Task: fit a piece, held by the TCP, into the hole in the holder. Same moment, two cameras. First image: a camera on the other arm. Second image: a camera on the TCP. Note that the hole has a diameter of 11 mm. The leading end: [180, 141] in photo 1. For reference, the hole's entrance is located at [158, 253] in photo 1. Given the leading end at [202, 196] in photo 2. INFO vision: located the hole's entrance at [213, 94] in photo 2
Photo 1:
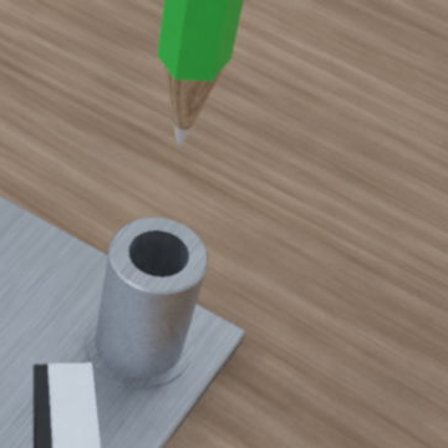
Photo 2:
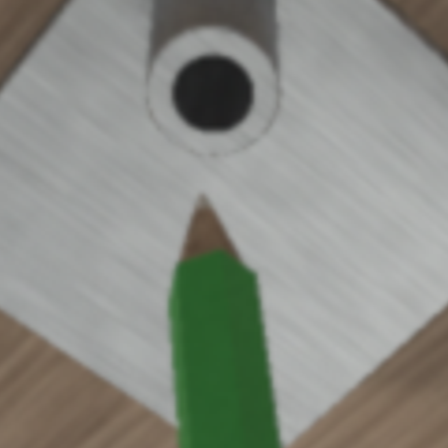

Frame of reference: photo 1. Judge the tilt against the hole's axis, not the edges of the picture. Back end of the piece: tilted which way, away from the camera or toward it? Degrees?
Toward the camera, 5°
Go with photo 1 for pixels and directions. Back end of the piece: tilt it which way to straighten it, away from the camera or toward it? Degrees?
Away from the camera, 5°
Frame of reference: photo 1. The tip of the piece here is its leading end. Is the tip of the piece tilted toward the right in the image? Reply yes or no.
yes
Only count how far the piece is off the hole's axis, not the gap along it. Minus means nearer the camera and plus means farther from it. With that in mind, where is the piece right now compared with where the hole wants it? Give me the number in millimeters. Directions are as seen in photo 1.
+0.9 mm
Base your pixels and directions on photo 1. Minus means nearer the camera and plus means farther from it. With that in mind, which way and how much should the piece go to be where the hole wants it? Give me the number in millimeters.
-0.9 mm
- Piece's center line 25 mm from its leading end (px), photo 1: [200, 19]
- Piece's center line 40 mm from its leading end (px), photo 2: [226, 417]
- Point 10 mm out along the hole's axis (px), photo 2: [212, 129]
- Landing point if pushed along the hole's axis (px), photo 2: [204, 96]
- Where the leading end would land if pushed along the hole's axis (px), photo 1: [156, 248]
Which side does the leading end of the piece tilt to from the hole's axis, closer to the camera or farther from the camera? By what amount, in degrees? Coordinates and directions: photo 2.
Closer, 4°
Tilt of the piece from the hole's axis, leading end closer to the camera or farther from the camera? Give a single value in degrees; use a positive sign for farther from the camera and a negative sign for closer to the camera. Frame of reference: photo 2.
-4
